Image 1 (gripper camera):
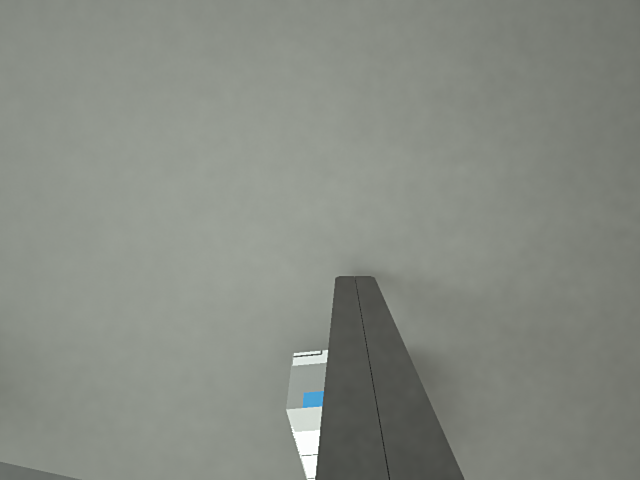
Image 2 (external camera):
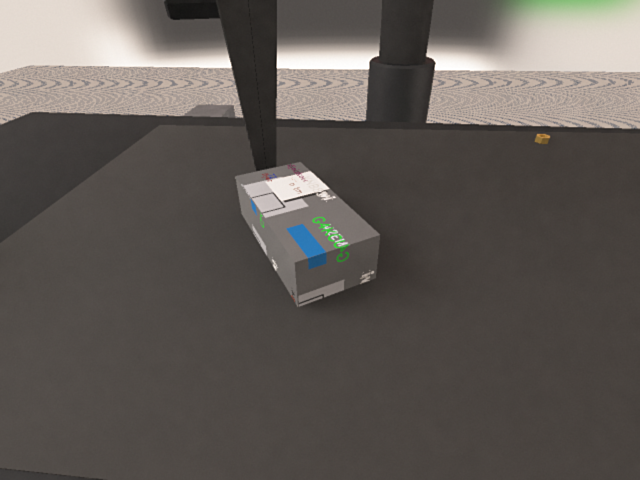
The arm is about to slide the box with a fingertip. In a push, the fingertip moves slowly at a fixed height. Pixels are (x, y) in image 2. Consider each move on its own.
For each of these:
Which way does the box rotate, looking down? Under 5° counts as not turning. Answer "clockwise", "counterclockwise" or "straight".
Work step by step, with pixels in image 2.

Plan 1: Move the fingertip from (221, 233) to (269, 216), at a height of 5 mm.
Center of mass: (299, 222)
Looking along the push, its line passes 24 mm left of the center of mass.
Pushing on the left turns it clockwise.
Answer: clockwise

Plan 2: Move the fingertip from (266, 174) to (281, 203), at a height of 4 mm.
Center of mass: (299, 222)
Looking along the push, its line passes 1 mm right of the center of mass.
That leaves almost no lever to turn it.
Answer: straight

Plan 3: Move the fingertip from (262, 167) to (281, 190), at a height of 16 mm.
Center of mass: (299, 222)
Looking along the push, its line passes 2 mm left of the center of mass.
That leaves almost no lever to turn it.
Answer: straight
